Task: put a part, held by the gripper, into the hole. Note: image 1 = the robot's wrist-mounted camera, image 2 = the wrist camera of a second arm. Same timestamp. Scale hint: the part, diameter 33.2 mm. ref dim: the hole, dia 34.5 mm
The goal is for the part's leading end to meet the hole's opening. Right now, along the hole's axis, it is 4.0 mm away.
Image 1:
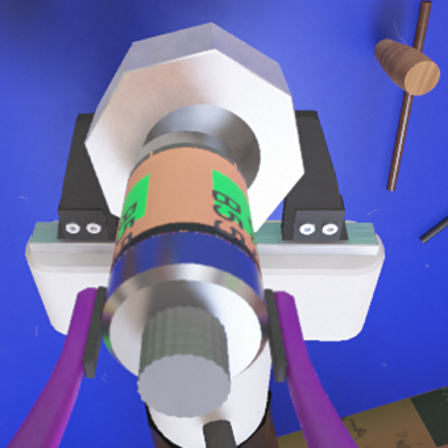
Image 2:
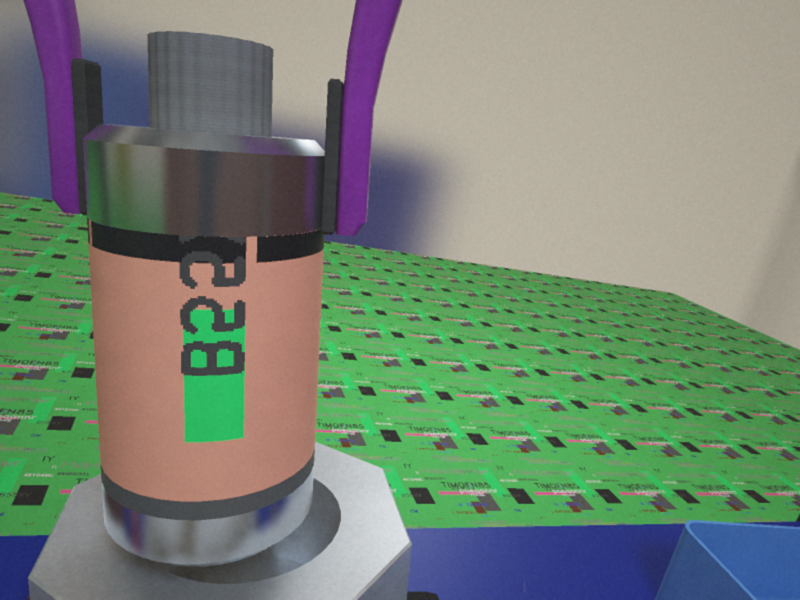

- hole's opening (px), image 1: (201, 160)
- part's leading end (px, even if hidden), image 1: (186, 180)
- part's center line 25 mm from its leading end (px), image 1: (185, 230)
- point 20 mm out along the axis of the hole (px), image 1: (202, 197)
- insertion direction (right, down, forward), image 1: [0.03, -0.52, 0.85]
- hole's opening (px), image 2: (244, 515)
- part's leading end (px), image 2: (213, 507)
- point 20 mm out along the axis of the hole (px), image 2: (245, 412)
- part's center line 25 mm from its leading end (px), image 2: (212, 369)
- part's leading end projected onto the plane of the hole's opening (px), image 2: (213, 528)
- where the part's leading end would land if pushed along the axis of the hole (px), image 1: (186, 173)
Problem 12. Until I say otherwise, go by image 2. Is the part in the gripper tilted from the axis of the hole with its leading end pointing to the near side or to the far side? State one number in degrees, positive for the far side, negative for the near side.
0
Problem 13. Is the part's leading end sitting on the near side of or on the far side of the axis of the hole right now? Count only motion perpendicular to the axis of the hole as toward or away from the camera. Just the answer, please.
near side
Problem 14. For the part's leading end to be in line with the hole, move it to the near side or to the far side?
far side
